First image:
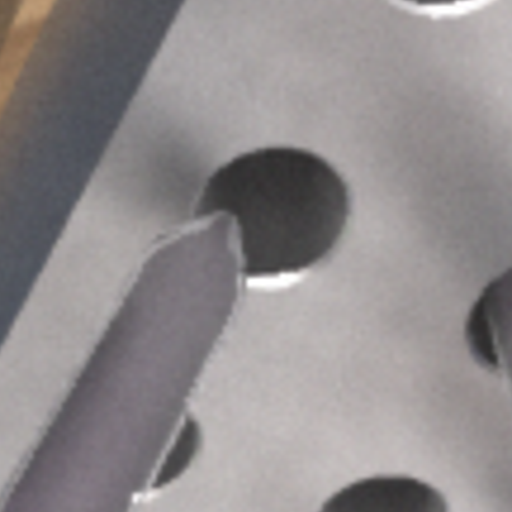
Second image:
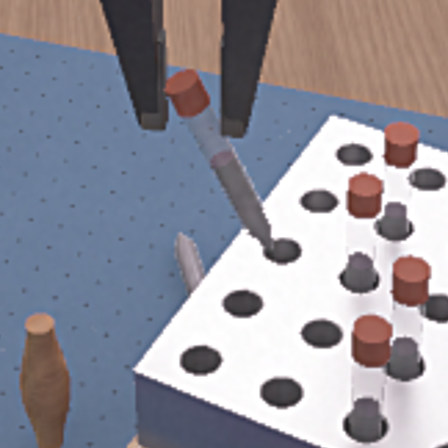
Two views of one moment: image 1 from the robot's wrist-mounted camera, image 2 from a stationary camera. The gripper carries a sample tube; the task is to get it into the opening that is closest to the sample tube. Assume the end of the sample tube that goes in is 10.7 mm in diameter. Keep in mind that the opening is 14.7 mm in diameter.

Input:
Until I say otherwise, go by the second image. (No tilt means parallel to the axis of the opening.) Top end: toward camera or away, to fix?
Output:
toward

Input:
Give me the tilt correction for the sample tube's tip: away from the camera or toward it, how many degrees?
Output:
Away from the camera, 1.9°

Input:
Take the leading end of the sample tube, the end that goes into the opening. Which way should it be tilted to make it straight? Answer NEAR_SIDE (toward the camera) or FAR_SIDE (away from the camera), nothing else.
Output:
FAR_SIDE

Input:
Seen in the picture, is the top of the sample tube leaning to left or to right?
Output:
left

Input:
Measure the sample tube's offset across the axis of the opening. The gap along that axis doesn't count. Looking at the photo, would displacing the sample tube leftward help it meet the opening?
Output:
No
